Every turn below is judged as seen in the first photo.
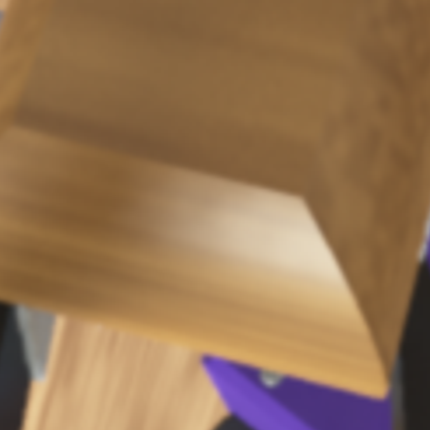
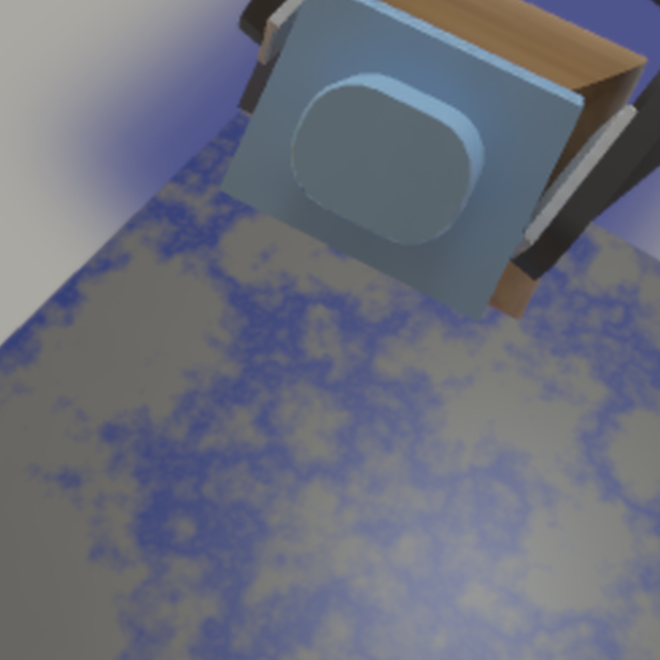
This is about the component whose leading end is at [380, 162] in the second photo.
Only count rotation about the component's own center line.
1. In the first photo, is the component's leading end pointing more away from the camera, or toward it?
Away
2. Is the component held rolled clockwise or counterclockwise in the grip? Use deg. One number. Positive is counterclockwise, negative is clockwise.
-15
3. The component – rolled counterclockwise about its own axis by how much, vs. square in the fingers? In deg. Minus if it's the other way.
-15
